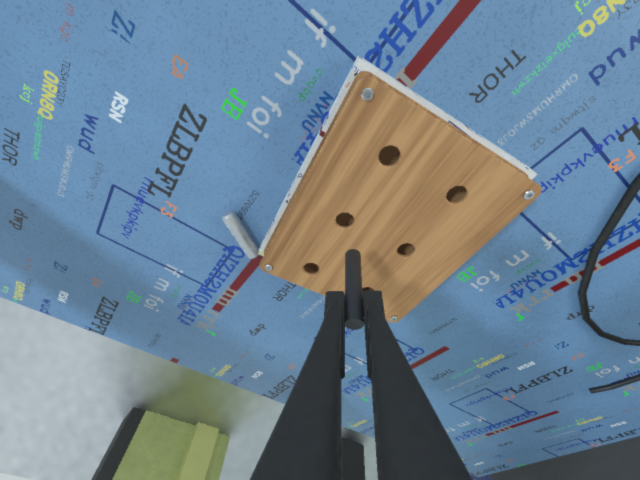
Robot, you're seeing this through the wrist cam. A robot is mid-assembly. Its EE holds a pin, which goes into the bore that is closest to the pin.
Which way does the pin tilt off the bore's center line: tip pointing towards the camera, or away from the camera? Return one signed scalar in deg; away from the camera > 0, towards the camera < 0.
-4

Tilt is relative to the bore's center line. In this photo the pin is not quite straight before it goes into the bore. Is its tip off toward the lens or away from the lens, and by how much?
Toward the lens, 4°

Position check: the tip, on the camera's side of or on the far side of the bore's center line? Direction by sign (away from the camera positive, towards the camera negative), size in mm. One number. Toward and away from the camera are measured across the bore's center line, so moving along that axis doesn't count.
7.3

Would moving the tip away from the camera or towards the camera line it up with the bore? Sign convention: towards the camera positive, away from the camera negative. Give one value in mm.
7.3

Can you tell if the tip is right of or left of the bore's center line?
right

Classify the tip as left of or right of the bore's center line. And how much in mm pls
3.4 mm right

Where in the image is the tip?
[352, 254]

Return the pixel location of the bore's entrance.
[344, 221]

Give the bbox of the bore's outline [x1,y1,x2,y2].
[335, 213, 354, 228]

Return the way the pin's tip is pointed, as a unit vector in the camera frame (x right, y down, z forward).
[0.06, -0.67, 0.74]

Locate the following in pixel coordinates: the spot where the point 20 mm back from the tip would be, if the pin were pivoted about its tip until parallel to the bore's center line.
[354, 284]

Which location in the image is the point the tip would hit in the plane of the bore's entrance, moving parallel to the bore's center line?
[351, 232]
